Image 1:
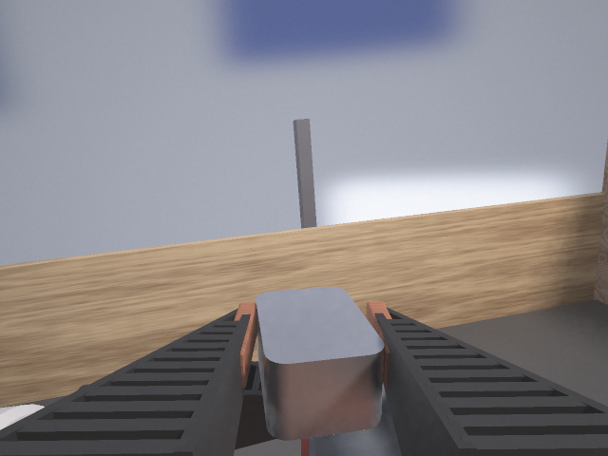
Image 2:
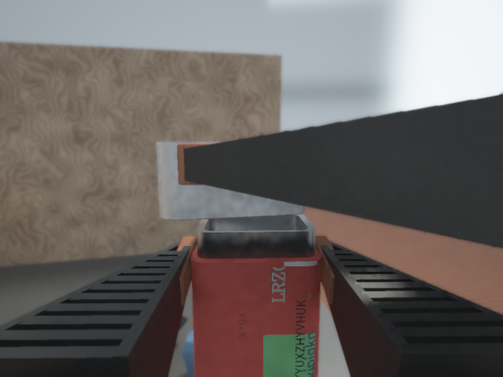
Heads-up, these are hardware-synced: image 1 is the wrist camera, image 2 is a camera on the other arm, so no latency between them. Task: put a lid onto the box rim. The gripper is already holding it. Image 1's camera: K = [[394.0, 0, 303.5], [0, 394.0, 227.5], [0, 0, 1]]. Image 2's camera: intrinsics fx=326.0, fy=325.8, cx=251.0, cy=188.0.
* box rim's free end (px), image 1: (355, 425)
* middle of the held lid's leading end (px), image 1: (312, 382)
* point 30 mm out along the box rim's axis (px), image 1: (358, 337)
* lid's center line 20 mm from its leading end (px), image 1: (312, 327)
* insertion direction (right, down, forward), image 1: [0.01, 0.97, 0.24]
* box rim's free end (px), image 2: (255, 221)
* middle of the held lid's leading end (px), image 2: (230, 207)
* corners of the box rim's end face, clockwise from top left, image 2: (204, 214), (302, 213), (318, 231), (195, 232)
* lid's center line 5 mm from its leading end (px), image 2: (230, 193)
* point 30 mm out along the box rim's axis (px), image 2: (255, 146)
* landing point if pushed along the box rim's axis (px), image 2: (230, 231)
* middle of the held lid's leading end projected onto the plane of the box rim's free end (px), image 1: (312, 405)
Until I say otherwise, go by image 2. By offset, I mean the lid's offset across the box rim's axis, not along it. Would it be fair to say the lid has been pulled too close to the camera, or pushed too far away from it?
pulled
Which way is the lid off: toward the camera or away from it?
Toward the camera, 13.4 mm.
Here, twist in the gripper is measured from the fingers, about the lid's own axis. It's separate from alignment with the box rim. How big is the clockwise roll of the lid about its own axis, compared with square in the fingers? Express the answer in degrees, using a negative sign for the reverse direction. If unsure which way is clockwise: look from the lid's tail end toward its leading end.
-10
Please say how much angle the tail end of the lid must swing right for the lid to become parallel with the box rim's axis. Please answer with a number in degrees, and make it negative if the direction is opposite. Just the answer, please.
0
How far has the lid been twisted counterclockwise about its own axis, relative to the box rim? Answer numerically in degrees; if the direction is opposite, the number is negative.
10
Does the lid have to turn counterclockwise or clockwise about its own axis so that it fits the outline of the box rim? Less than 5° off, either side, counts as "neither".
clockwise
